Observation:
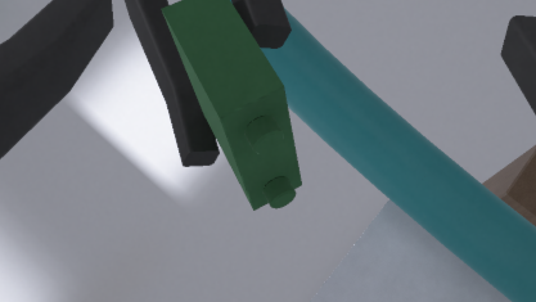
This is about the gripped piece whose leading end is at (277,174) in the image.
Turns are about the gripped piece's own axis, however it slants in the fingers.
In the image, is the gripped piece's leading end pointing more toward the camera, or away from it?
toward
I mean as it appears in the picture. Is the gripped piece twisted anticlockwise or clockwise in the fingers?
anticlockwise
